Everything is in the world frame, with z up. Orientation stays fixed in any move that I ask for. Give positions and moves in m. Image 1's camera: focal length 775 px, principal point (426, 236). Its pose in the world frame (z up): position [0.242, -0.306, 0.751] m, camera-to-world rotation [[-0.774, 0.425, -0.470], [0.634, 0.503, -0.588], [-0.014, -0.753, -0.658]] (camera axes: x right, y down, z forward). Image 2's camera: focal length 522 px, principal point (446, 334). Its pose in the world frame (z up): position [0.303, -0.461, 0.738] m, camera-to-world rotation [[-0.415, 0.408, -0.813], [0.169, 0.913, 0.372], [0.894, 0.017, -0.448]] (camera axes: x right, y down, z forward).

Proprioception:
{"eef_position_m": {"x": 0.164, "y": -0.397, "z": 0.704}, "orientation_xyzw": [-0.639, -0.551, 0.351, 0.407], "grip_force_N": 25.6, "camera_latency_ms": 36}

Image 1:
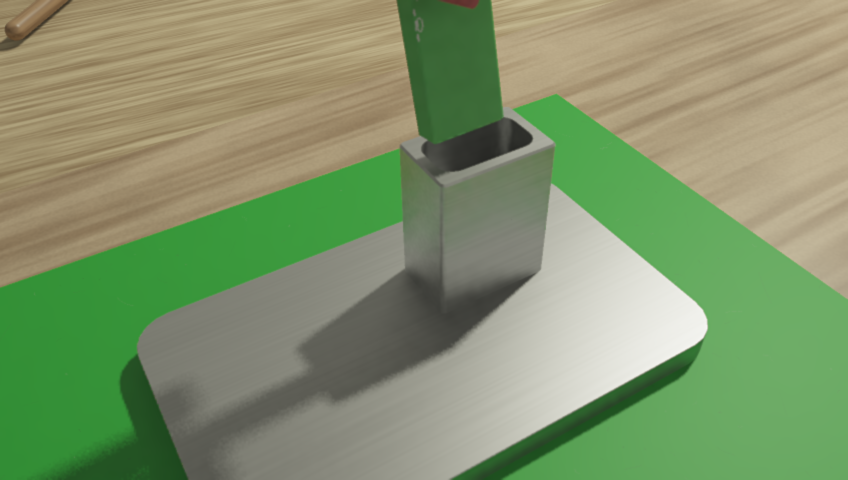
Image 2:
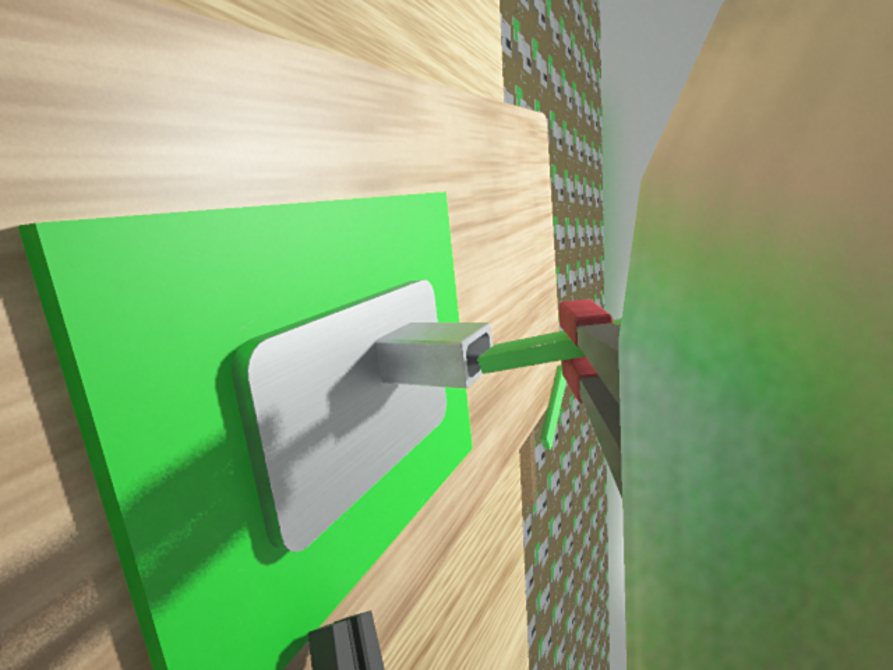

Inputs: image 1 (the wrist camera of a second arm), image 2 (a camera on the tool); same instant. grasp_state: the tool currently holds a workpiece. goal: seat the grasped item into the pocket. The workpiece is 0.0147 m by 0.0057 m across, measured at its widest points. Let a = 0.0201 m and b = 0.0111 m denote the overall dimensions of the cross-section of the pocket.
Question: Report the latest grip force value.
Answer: 25.6 N

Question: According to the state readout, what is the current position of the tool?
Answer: {"x": 0.164, "y": -0.397, "z": 0.704}
